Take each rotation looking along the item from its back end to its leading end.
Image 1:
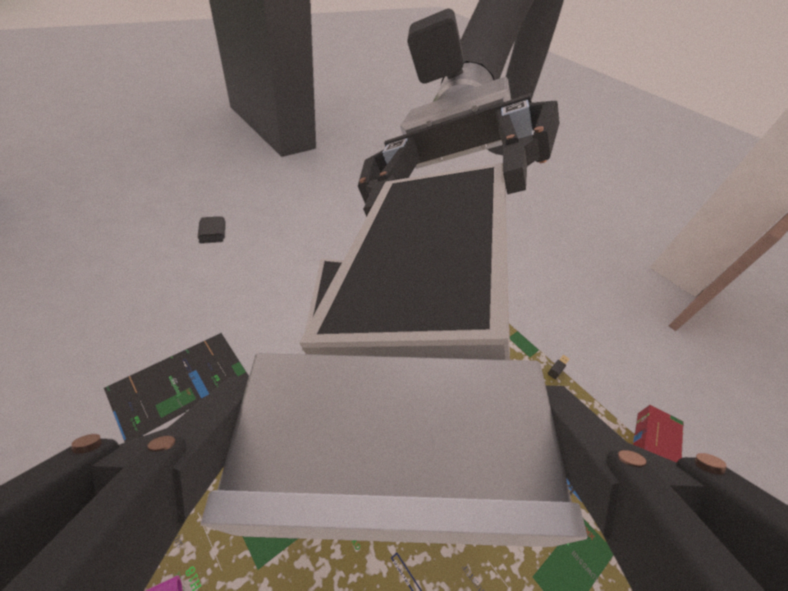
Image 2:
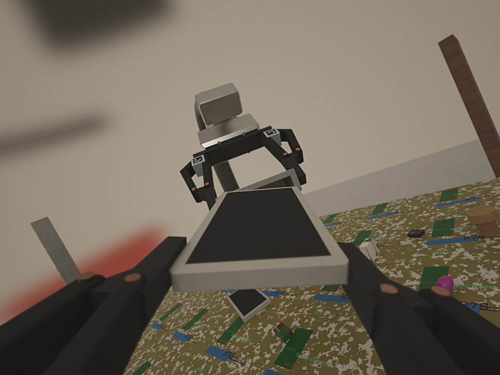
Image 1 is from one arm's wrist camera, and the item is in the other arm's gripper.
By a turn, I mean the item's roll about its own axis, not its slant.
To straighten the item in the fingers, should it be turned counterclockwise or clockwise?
clockwise
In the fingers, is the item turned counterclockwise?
yes
